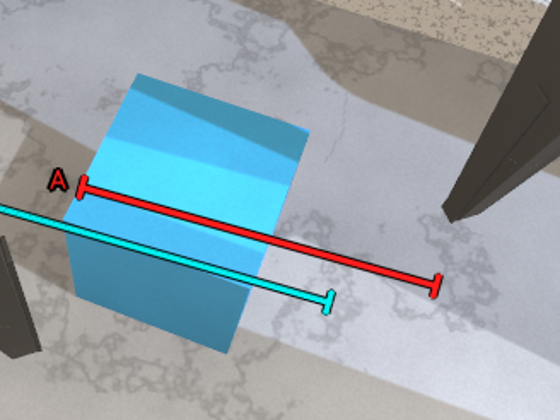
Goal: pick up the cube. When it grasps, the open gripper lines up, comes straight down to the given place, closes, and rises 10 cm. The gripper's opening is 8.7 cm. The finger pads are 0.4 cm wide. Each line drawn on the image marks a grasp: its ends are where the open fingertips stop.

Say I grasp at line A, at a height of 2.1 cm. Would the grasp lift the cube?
Yes
